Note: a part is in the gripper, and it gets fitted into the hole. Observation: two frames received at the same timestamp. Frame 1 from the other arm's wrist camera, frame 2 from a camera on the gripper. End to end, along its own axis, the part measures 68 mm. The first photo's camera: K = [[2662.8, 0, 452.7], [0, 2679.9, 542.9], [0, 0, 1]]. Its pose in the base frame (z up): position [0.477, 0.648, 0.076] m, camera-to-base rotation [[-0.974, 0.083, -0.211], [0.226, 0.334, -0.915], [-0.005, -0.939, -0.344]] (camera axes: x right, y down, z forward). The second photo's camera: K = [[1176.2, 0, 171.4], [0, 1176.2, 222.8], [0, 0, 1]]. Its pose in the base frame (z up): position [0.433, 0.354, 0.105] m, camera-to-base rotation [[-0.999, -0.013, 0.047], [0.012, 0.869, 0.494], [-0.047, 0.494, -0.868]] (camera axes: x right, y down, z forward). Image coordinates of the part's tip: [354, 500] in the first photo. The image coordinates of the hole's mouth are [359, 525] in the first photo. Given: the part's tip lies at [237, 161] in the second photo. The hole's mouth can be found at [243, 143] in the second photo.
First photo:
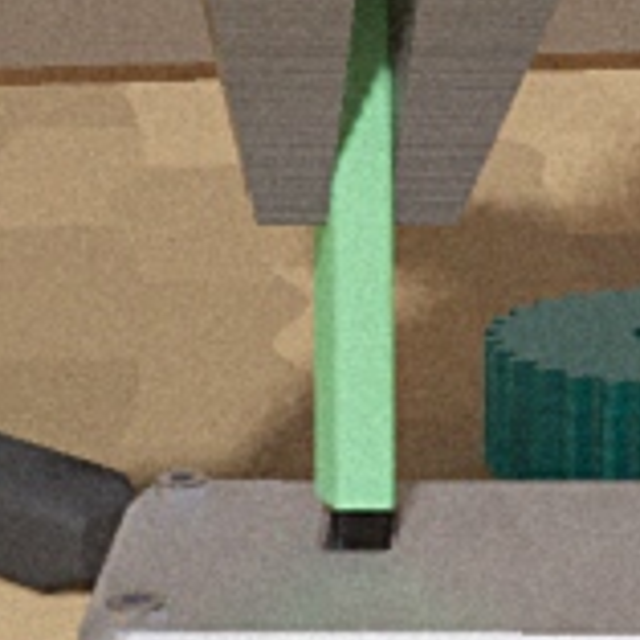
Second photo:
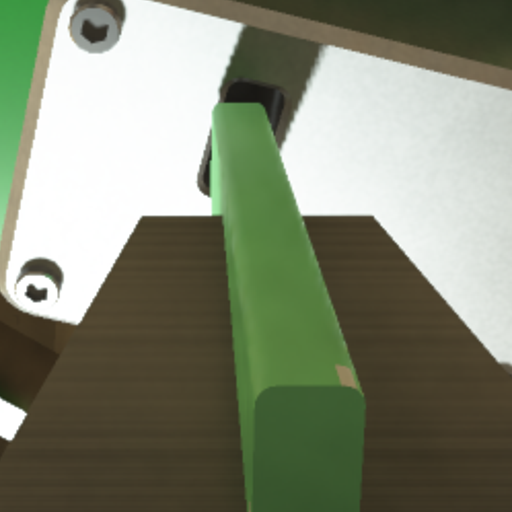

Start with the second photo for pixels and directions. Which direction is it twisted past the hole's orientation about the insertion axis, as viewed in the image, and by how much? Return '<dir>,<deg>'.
counterclockwise,14
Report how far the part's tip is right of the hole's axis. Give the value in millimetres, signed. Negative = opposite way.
-1
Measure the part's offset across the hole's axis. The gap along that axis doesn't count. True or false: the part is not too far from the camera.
False
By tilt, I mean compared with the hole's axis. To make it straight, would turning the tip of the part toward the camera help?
Yes
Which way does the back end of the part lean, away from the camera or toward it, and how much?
Toward the camera, 11 degrees.
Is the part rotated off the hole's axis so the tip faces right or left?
Left
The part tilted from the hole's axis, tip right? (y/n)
No
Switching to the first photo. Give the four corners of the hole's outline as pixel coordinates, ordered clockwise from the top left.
[331, 502], [395, 502], [389, 549], [322, 549]
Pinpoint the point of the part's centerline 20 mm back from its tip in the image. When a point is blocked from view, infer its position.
[352, 289]
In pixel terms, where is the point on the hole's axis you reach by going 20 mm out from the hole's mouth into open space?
[355, 323]
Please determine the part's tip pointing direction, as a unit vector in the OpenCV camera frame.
[0.00, 0.99, 0.14]
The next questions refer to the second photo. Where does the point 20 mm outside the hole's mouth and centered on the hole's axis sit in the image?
[244, 236]
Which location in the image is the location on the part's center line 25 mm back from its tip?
[253, 235]
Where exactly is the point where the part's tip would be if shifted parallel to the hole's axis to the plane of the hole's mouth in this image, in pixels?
[237, 149]
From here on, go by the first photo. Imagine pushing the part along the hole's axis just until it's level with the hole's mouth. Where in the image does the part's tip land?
[355, 528]
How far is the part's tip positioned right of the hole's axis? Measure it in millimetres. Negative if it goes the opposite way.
0
